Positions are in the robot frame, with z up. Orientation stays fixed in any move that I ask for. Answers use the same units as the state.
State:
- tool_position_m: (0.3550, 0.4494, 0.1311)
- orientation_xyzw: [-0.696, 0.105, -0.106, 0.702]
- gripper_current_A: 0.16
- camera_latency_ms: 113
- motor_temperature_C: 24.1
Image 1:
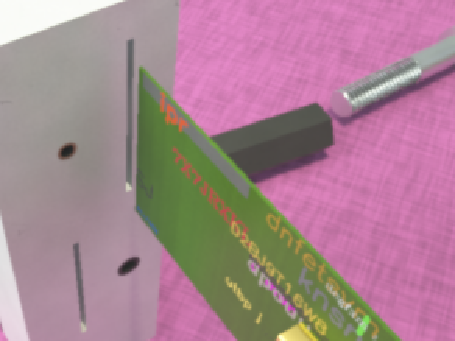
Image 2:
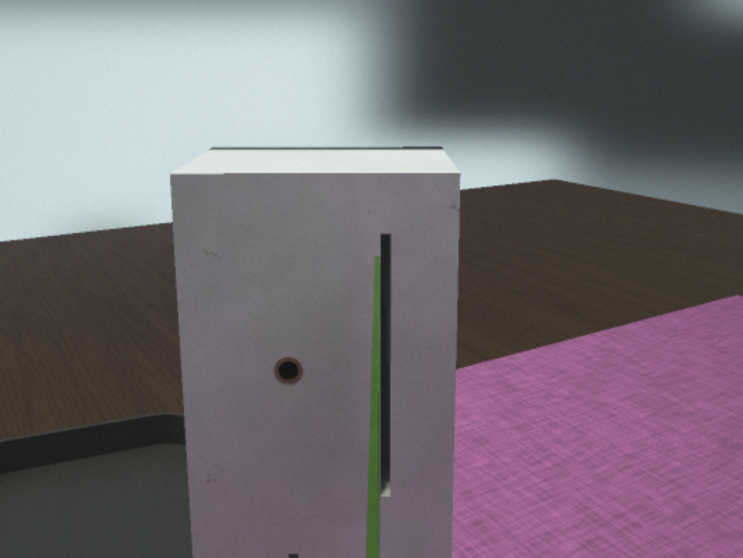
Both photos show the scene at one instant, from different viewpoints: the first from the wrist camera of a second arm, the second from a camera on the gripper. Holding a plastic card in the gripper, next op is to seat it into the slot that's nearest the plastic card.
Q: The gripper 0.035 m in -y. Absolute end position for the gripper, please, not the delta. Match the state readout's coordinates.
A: (0.3550, 0.4144, 0.1311)
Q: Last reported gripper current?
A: 0.16 A
